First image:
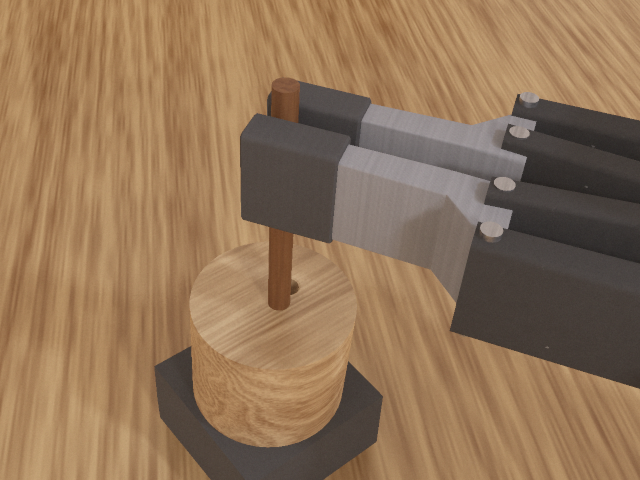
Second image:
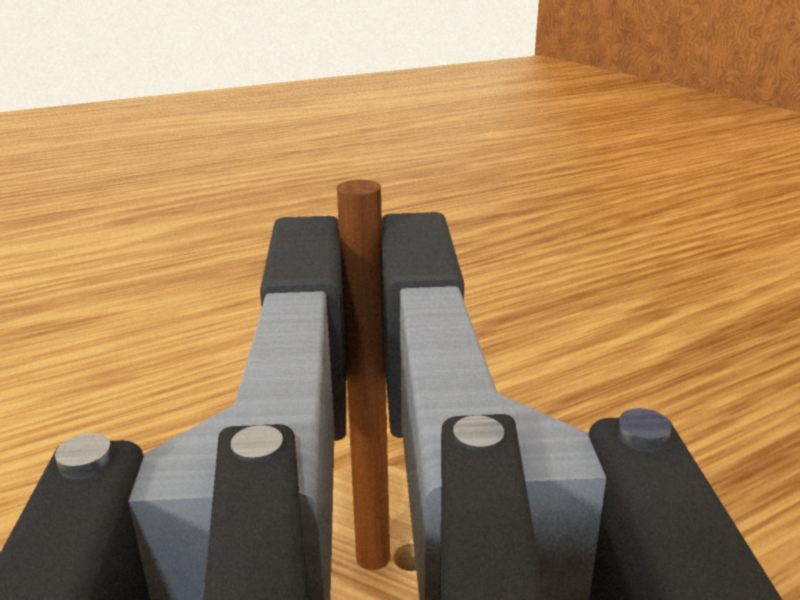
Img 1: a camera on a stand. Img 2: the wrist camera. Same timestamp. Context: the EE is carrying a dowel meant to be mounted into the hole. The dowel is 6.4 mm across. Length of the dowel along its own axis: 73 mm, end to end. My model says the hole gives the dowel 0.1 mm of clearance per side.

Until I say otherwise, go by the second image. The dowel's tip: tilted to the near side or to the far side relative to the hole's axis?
Near side

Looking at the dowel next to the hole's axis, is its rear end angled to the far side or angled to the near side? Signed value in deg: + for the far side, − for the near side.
2

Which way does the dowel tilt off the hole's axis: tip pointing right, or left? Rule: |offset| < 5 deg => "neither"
neither

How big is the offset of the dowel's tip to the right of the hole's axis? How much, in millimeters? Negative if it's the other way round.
-7

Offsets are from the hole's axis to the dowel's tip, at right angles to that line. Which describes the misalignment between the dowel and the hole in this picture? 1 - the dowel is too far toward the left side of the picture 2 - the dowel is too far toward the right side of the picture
1

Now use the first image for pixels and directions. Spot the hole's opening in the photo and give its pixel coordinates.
(287, 285)

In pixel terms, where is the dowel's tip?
(279, 302)

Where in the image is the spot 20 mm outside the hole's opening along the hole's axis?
(291, 237)

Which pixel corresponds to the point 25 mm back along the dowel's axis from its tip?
(281, 238)

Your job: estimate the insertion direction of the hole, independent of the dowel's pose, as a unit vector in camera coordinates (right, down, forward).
[-0.08, 0.70, 0.71]

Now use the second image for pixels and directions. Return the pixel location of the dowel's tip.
(373, 557)

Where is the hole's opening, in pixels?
(411, 555)

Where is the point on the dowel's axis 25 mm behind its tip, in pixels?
(369, 450)

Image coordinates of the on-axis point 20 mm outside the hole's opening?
(408, 474)

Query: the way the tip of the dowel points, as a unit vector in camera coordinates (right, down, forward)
[0.01, 0.88, 0.47]

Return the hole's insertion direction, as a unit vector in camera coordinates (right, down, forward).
[0.03, 0.87, 0.50]

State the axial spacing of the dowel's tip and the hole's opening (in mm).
0

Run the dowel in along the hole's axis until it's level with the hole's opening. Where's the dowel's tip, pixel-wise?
(373, 558)

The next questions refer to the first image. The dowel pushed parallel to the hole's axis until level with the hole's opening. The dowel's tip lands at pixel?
(279, 302)

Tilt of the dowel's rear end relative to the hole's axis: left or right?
Left

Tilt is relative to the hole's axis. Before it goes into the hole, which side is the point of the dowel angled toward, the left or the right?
It's angled toward the right.
